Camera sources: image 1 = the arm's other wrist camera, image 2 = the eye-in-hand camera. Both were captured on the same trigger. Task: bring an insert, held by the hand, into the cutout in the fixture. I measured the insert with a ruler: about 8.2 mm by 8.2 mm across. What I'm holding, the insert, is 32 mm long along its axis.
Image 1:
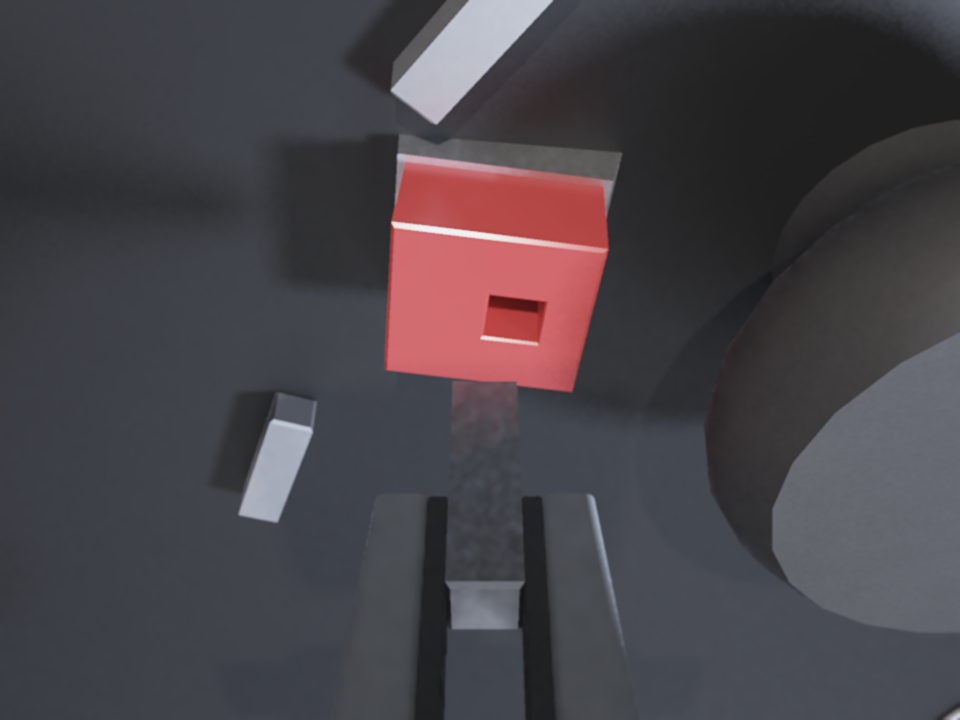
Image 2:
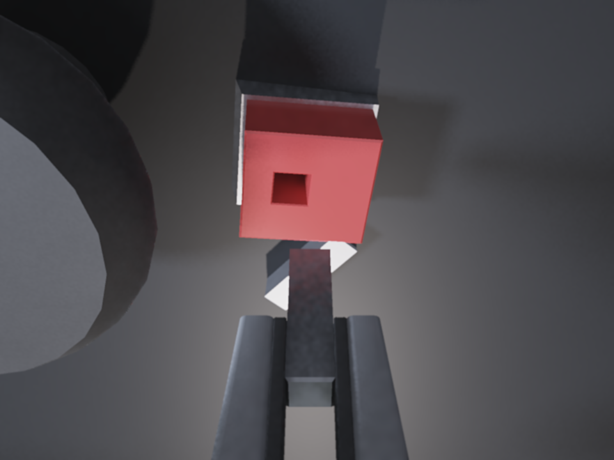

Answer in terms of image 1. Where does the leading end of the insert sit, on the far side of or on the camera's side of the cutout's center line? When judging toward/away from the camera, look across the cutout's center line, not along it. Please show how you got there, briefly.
Image 1: tip at (484, 401), cutout at (513, 320)
Image 2: tip at (310, 261), cutout at (291, 189)
Let g be the gap along the axis, d the offset away from image 1's camera, and s the offset to the right in image 1
s ≈ -3.3 mm
In image 1 it looks 10.8 mm out along the axis: 0.66 g + 0.75 d + 0.01 s = 10.8
In image 2 it looks 15.1 mm out along the axis: 0.55 g - 0.84 d - 0.05 s = 15.1
Solving: g = 21.0 mm, d = -4.0 mm
So: Camera's side
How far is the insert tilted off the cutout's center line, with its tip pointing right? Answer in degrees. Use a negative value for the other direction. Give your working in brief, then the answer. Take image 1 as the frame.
Tip at (484, 401)
30 mm back along its center line: (484, 592)
If it were straight, that would be at (469, 602)
The difference has a component of 15.2 px right
At about 9.29 px/mm, that's 15.2 / 9.29 = 1.6 mm
Its rear end leans asin(1.6 / 30) = 3° that way, so its tip points left
So: -3
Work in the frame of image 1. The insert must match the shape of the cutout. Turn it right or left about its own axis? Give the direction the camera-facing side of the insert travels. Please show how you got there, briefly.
Across its tip, its midline runs from (457, 401) to (511, 401)
Matched to the cutout, that would run from (457, 399) to (511, 403)
So it's rolled about 6° left
So: Right
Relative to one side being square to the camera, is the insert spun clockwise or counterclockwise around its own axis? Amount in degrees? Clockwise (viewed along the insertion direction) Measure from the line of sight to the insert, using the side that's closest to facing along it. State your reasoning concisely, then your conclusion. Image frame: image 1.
Across its tip, its midline runs from (457, 401) to (511, 401)
Square to the camera, that would run from (457, 401) to (511, 401)
So it's rolled about 0°
So: 0°
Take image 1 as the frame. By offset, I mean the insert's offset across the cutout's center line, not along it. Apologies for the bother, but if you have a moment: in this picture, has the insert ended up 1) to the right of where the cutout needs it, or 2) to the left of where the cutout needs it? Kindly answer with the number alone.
2
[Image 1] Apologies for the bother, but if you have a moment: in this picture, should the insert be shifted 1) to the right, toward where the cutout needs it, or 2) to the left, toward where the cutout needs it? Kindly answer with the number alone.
1
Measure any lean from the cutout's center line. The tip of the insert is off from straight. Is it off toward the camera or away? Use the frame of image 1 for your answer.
away
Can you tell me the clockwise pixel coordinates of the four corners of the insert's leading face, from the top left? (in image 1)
(457, 381), (512, 381), (511, 420), (458, 420)
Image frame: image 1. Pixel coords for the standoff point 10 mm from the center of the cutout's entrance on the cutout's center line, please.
(511, 366)
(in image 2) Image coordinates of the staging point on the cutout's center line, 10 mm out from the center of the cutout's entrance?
(292, 214)
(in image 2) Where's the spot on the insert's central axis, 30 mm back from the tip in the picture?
(310, 384)
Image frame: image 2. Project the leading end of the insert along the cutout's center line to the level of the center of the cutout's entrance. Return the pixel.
(305, 204)
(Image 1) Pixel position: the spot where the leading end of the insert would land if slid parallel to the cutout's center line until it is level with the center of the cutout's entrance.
(492, 298)
